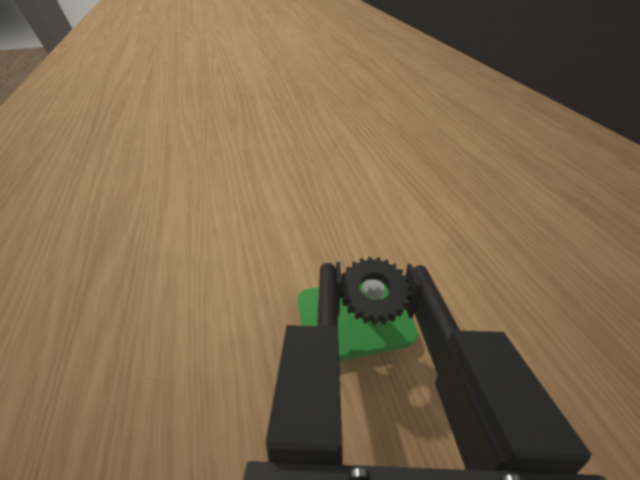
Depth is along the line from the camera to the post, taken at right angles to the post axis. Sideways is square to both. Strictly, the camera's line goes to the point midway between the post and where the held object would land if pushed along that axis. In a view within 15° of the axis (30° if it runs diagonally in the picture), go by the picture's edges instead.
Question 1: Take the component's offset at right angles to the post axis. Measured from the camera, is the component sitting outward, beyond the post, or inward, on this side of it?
Inward
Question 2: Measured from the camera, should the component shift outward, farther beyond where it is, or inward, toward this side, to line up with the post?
Outward
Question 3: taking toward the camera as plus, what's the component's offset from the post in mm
+9.6 mm
